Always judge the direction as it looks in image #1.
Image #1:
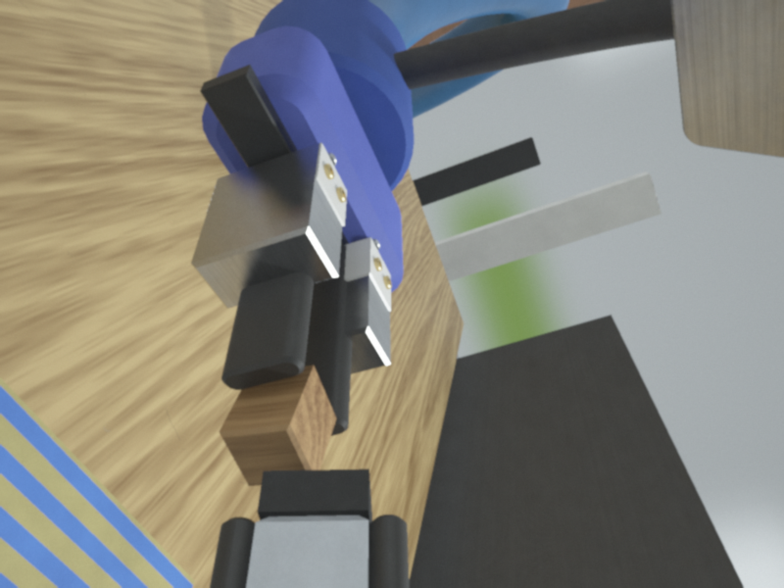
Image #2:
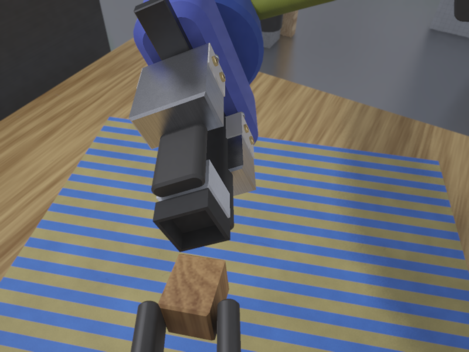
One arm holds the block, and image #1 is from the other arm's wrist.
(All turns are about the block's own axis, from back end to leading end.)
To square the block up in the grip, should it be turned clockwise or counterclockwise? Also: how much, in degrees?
Counterclockwise, 3 degrees

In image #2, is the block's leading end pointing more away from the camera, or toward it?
Away
